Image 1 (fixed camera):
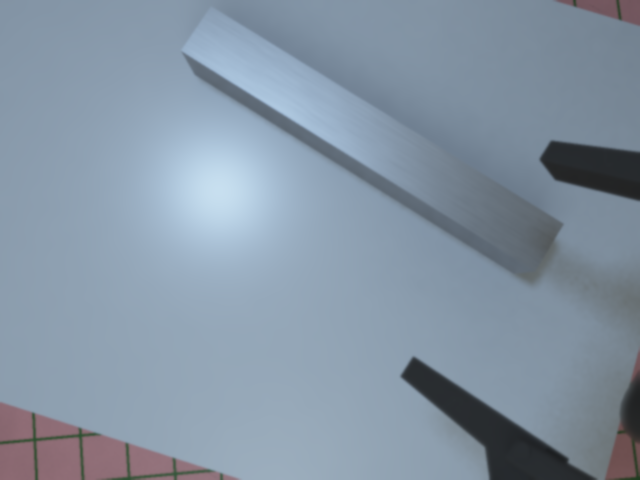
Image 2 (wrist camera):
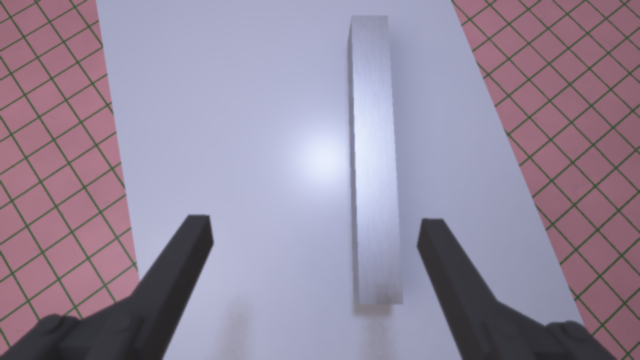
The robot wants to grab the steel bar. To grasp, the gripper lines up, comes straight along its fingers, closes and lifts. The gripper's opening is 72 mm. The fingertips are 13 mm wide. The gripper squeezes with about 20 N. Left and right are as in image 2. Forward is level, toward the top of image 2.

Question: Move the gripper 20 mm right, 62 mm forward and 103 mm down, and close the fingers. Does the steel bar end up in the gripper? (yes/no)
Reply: yes

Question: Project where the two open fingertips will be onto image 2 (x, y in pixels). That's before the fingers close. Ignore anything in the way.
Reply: [292, 149] and [397, 151]
